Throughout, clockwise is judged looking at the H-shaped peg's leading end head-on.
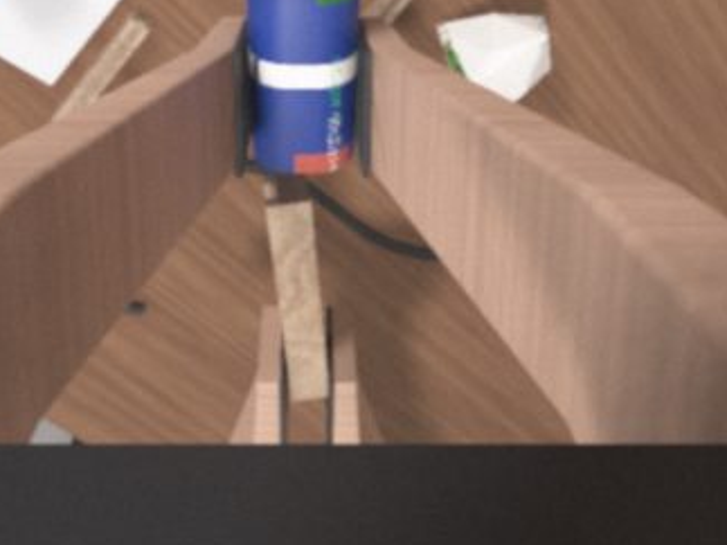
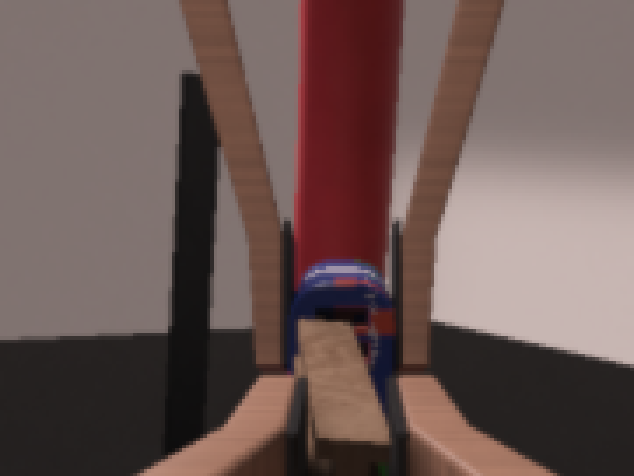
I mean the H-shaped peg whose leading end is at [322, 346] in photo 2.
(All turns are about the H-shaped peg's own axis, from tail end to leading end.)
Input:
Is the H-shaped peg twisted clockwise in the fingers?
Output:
no
